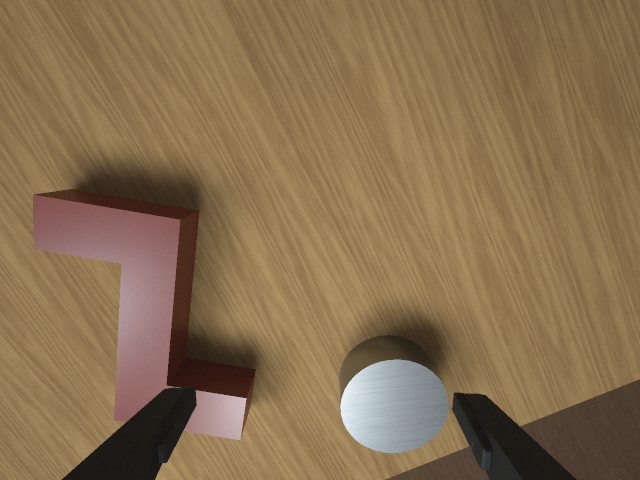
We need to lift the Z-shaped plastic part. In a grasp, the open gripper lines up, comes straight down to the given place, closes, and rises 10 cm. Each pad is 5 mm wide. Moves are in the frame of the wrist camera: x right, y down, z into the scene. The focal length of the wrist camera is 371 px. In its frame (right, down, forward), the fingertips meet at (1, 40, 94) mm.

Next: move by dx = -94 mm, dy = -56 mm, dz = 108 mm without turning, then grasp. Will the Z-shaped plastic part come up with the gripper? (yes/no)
no
